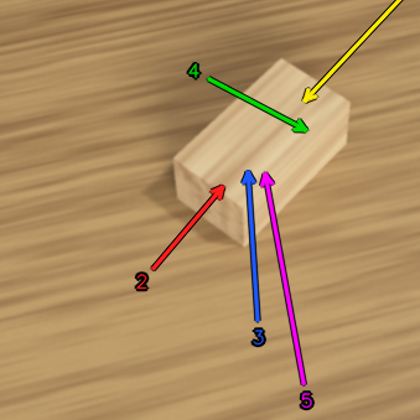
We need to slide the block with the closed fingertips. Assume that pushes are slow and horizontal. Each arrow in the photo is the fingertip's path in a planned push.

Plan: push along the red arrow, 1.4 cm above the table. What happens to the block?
It slides along with almost no turn.
